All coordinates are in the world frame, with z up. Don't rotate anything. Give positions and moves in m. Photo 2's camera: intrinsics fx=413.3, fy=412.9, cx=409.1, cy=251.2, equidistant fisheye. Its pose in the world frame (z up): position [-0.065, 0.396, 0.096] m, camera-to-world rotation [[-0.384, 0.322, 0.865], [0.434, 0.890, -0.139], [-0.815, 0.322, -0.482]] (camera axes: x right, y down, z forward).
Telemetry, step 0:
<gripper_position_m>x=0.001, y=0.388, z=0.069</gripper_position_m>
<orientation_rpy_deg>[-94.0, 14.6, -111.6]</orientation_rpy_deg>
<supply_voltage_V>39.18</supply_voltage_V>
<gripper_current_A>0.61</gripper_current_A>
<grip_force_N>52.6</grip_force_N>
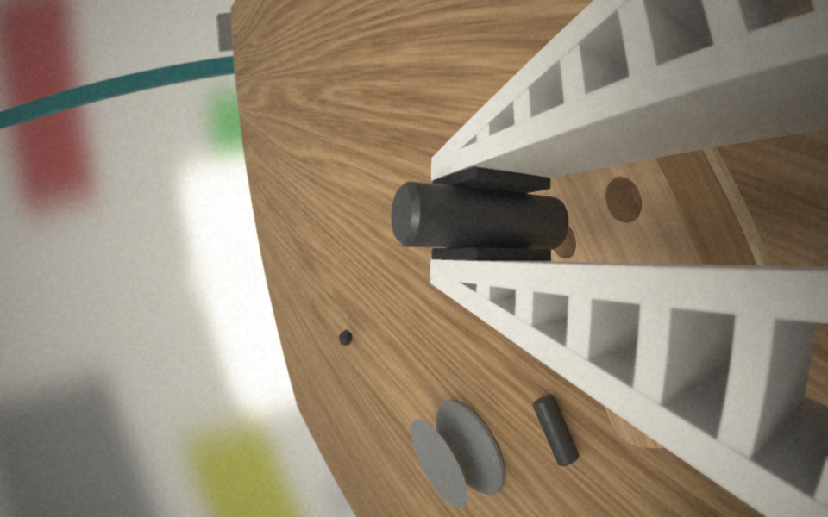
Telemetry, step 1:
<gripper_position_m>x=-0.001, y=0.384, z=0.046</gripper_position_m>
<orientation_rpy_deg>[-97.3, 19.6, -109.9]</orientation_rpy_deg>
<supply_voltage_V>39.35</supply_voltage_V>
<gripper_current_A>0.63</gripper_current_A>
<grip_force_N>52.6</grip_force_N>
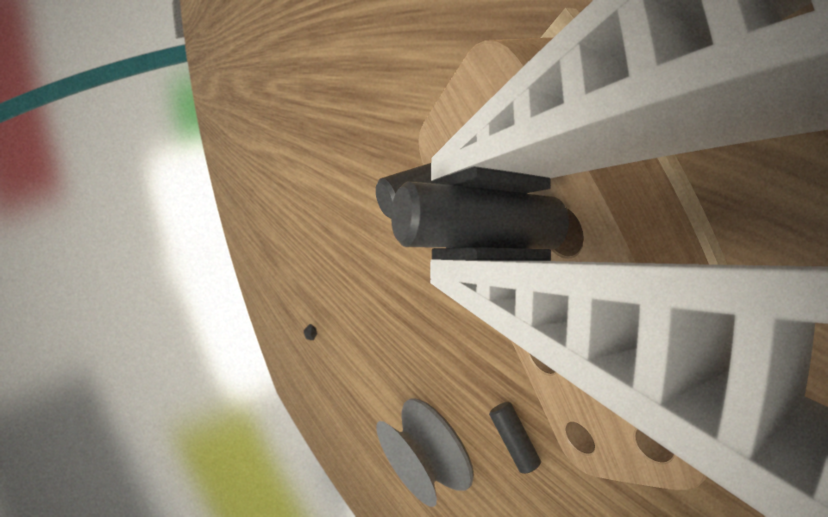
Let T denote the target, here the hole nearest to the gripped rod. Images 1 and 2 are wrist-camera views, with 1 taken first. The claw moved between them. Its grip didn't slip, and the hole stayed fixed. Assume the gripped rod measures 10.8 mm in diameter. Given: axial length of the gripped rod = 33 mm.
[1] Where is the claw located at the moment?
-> x=-0.001, y=0.384, z=0.046
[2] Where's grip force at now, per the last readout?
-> 52.6 N
